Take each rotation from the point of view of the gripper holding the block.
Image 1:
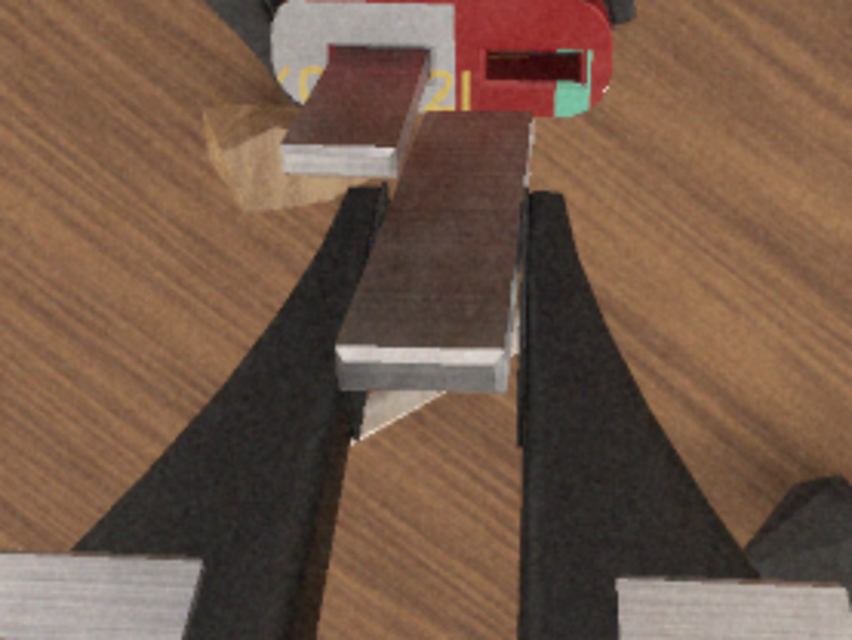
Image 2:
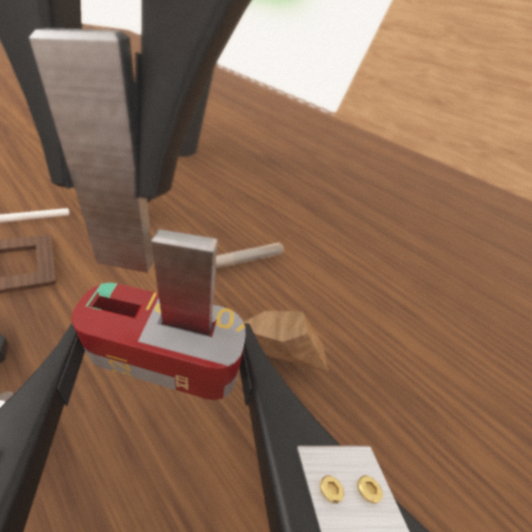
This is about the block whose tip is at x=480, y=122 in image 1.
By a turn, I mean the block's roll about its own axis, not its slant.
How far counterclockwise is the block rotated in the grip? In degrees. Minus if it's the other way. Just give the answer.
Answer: +2
